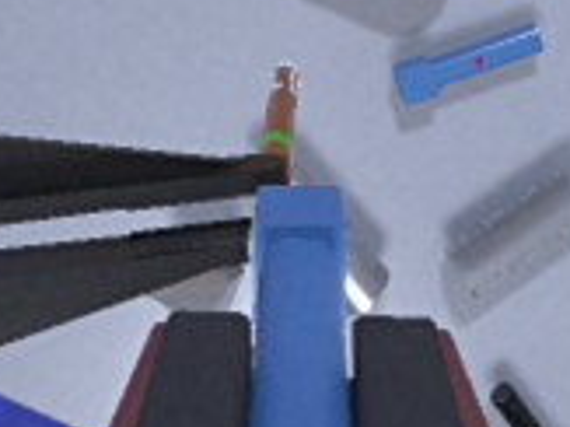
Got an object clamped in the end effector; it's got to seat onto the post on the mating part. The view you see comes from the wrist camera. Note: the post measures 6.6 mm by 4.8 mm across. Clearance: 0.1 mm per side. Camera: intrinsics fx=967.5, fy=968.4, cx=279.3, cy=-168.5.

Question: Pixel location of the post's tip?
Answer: (264, 251)
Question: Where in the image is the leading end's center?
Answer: (299, 232)
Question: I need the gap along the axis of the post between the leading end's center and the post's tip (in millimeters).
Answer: 3.0
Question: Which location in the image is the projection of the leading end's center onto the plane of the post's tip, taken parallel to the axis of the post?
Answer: (299, 225)
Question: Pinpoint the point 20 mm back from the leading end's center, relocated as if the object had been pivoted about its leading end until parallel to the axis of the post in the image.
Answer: (298, 290)
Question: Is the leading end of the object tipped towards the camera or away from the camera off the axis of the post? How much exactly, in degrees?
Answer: 5 deg towards
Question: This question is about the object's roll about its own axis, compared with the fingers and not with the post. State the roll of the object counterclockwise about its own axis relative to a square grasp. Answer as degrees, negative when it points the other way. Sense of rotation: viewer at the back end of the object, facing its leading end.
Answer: 0
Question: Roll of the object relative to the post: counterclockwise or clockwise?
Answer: Clockwise
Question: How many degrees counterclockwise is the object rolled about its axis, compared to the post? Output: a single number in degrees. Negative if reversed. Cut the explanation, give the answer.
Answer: -5
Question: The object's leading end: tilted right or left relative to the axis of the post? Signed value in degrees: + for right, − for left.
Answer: -1
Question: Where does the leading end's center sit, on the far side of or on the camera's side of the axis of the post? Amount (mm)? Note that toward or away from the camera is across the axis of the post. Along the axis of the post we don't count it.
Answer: 4.4 mm to the camera's side
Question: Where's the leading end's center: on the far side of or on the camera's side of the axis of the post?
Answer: Camera's side
